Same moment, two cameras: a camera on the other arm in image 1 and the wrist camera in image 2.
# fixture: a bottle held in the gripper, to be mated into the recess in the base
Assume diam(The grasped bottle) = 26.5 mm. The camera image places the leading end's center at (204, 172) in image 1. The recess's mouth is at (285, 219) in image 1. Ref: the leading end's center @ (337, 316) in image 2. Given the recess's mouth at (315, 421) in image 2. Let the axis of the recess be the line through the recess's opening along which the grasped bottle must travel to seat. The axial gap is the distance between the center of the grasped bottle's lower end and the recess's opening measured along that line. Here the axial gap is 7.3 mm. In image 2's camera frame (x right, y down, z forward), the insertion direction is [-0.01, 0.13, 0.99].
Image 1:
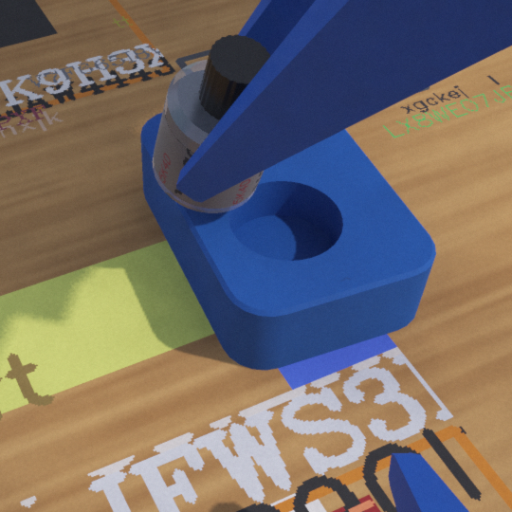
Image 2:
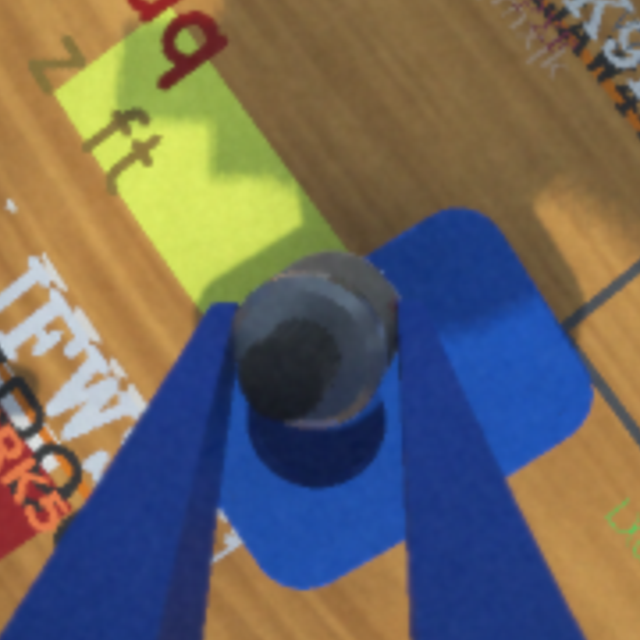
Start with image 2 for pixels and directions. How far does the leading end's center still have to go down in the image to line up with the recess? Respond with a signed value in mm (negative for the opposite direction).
21

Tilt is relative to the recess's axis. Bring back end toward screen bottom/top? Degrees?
Toward screen top, 12°

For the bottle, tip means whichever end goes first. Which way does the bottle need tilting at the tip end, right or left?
Left

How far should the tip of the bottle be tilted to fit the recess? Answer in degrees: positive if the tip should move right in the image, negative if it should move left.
-10°

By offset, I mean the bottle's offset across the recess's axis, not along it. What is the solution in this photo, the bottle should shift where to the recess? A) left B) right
A

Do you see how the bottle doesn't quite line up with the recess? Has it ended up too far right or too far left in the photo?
It's ended up too far right.
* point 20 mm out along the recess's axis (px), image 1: (294, 155)
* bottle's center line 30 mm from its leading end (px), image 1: (231, 88)
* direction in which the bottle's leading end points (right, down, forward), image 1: [-0.18, 0.43, 0.88]
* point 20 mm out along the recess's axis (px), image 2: (308, 438)
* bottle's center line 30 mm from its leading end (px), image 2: (295, 363)
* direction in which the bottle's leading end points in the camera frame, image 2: [0.16, -0.09, 0.98]
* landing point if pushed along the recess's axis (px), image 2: (338, 315)
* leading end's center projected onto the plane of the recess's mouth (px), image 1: (203, 195)

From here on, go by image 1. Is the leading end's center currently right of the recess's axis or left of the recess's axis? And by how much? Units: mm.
left, 21 mm
